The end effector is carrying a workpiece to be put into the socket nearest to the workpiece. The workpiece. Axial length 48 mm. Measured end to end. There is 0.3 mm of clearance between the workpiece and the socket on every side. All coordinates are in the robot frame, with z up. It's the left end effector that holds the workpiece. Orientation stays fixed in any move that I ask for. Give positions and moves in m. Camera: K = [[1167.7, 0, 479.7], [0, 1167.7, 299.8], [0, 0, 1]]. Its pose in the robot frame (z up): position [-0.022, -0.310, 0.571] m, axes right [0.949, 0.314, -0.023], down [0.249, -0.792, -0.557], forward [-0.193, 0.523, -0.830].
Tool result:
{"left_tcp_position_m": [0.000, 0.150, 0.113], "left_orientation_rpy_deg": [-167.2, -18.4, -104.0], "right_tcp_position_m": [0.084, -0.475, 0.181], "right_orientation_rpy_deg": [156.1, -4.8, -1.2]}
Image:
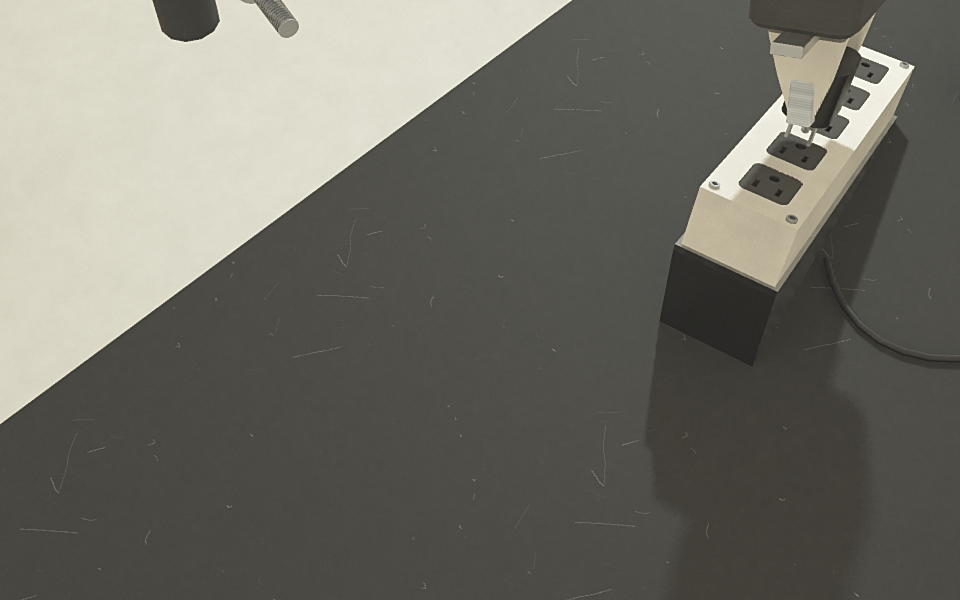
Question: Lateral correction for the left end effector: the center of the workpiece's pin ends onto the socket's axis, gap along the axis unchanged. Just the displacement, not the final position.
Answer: [0.001, 0.000, 0.000]
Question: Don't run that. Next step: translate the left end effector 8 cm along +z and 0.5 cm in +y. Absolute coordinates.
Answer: [0.000, 0.155, 0.193]
